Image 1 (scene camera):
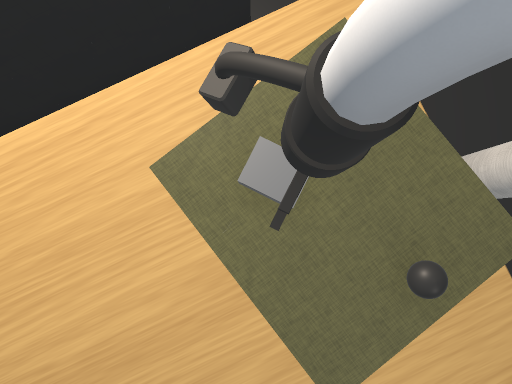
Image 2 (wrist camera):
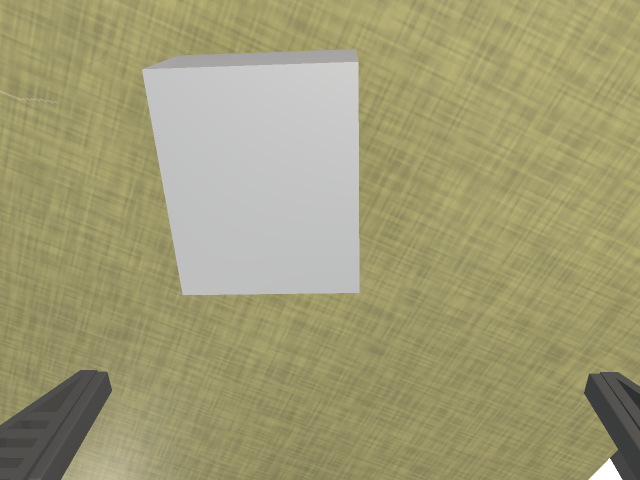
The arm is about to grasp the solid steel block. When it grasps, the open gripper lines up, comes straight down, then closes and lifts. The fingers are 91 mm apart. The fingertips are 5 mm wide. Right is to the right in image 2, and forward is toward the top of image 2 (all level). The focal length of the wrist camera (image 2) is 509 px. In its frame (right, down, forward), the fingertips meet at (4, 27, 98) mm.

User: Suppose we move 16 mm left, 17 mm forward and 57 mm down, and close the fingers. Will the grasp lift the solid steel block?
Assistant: Yes.

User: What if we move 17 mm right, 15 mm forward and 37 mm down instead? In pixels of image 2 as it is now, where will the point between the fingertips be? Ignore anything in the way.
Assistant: (411, 231)

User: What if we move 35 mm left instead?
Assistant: (161, 376)

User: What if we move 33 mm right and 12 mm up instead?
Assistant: (538, 433)

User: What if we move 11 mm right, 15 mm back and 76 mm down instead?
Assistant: (374, 263)

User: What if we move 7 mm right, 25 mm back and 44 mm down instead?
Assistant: (366, 344)

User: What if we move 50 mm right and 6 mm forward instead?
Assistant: (616, 360)
